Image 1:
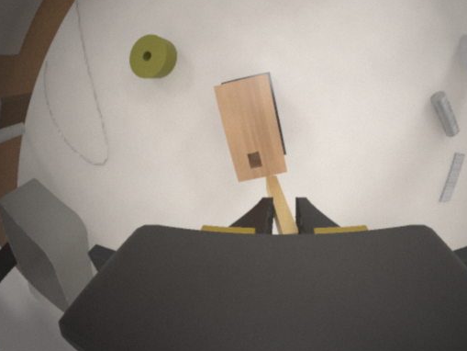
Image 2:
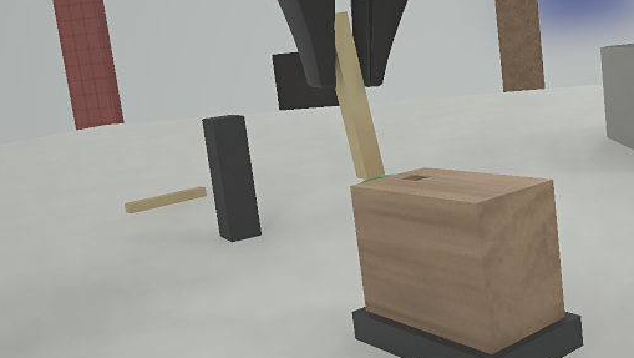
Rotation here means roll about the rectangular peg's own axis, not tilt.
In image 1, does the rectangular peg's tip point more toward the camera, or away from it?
away
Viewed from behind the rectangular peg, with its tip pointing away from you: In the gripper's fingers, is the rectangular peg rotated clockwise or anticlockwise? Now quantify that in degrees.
0.3 degrees clockwise
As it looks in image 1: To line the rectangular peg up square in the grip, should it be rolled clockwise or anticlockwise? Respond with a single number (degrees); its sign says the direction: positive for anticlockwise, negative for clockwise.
0.3
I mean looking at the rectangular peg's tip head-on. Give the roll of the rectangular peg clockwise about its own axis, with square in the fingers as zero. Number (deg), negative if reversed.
-0.3
